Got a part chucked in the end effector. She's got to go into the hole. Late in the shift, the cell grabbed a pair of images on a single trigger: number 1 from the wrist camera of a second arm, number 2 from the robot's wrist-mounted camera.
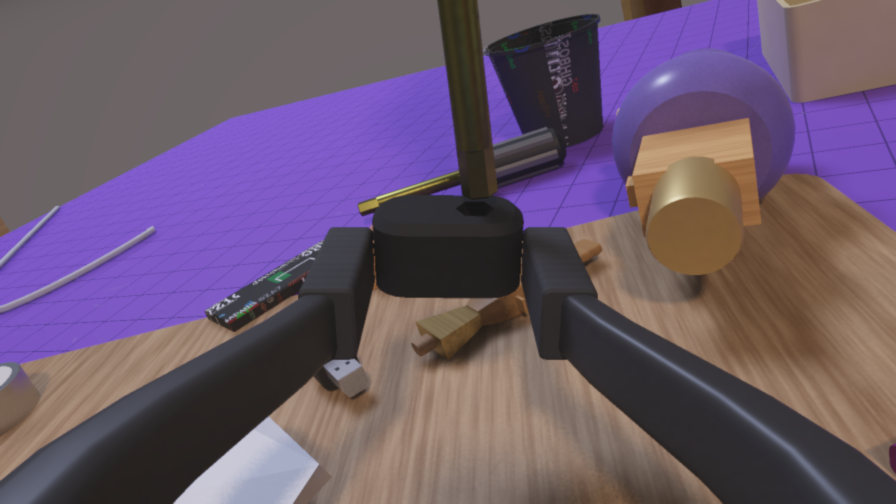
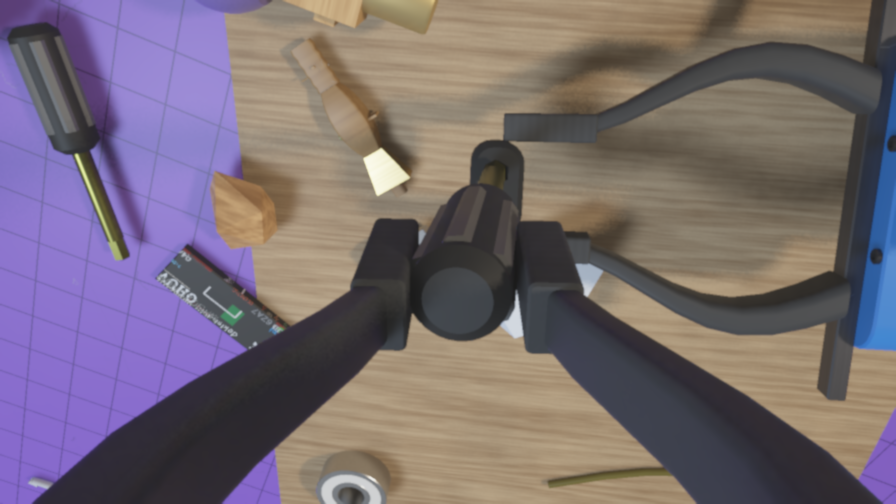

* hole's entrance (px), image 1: (475, 208)
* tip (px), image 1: (480, 194)
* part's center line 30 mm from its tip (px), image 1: (462, 41)
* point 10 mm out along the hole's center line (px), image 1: (476, 162)
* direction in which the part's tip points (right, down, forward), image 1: [0.13, 0.91, 0.38]
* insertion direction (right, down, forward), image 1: [0.00, 0.88, 0.48]
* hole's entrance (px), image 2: (497, 172)
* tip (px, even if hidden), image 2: (495, 170)
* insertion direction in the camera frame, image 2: [0.02, -0.21, 0.98]
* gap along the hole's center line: 3 mm
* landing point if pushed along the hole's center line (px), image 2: (494, 169)
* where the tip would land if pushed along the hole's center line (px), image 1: (479, 206)
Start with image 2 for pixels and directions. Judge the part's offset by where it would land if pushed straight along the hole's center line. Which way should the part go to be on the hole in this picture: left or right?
right
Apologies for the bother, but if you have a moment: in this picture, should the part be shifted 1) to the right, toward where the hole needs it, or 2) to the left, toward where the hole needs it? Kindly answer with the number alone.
1
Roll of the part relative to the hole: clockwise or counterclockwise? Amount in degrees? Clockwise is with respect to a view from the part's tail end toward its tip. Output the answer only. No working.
clockwise, 1°
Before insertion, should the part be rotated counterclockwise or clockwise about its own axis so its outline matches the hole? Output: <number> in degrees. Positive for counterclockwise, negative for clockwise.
1
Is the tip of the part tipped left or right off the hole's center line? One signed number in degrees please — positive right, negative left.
6
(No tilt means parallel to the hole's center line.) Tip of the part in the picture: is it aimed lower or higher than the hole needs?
higher
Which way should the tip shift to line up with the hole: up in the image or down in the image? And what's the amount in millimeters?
down, 1 mm
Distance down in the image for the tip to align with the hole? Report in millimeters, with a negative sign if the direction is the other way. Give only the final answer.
1
